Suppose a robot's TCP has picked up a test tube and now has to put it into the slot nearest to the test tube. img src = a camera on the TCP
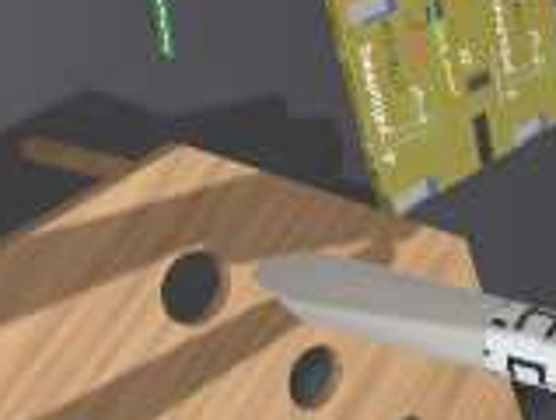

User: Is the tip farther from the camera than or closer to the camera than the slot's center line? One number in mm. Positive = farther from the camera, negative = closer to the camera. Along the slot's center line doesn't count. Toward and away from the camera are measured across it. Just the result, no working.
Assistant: -6.7
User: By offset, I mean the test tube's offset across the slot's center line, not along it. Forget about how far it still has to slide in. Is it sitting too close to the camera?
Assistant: Yes
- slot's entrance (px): [199, 288]
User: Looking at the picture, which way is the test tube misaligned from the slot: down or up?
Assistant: Up
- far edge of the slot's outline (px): [230, 297]
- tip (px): [258, 271]
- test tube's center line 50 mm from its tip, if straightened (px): [466, 331]
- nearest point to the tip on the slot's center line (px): [274, 312]
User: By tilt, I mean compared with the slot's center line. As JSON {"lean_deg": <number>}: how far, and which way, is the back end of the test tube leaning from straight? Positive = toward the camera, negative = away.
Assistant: {"lean_deg": -11.6}
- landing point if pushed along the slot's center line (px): [181, 248]
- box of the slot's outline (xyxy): [163, 251, 232, 325]
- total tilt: 11.6 degrees
